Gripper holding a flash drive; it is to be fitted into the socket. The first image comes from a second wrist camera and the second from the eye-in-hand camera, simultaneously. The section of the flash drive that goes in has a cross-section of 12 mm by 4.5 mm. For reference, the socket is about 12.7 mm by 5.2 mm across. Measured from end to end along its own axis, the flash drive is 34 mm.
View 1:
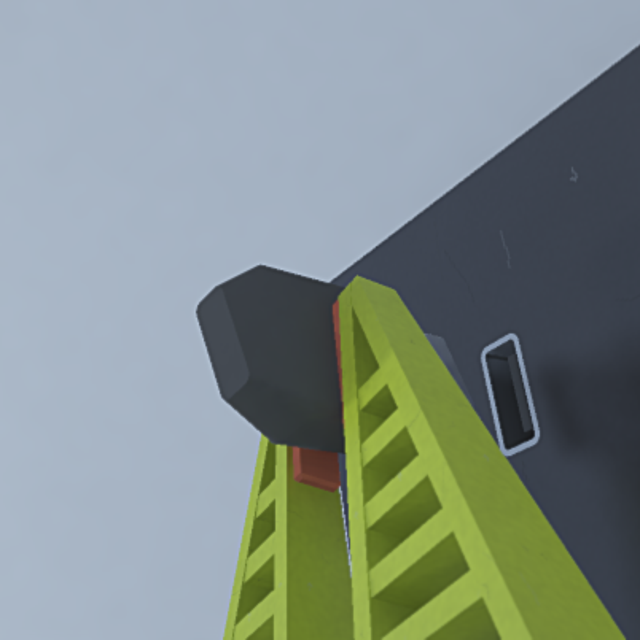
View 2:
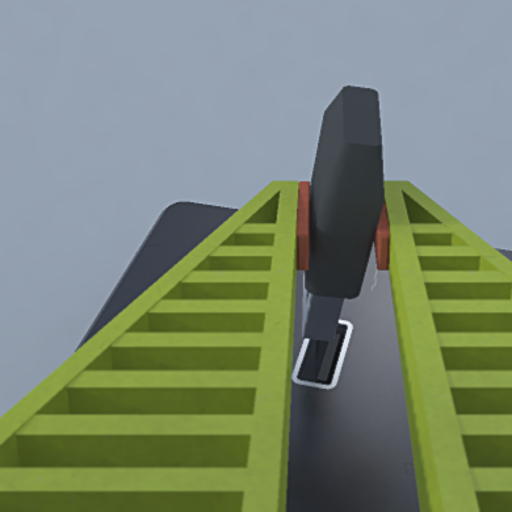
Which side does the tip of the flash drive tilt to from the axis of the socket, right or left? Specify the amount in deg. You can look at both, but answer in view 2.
8° left

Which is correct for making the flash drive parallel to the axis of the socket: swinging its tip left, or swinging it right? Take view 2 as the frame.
right

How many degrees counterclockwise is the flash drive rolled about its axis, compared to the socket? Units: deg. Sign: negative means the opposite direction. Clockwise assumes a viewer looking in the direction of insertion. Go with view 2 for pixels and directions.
13

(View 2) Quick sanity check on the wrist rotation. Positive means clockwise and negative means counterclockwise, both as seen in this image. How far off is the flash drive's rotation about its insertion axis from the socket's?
-13°

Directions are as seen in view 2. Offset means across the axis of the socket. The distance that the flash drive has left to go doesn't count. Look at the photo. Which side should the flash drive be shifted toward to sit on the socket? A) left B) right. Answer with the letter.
B

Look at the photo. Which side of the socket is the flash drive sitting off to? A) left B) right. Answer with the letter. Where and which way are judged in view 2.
A

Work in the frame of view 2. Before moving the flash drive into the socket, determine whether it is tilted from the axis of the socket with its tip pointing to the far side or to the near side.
far side

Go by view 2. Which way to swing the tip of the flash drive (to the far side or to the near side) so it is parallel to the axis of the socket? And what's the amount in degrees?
4° to the near side
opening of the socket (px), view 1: [509, 394]
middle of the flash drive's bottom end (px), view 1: [449, 389]
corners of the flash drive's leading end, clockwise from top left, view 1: [418, 357], [443, 336], [484, 422], [456, 443]
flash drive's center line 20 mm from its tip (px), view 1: [326, 363]
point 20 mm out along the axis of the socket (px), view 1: [375, 372]
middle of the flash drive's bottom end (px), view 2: [318, 308]
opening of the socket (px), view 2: [323, 351]
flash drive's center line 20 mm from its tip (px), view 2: [341, 204]
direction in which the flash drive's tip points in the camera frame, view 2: [-0.15, 0.75, 0.65]
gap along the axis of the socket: 8.6 mm
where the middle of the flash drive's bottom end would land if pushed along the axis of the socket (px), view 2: [317, 351]
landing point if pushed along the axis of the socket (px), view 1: [505, 397]

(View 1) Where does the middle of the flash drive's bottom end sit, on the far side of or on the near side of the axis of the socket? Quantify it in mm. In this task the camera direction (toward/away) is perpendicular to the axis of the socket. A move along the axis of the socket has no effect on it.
0.7 mm to the far side
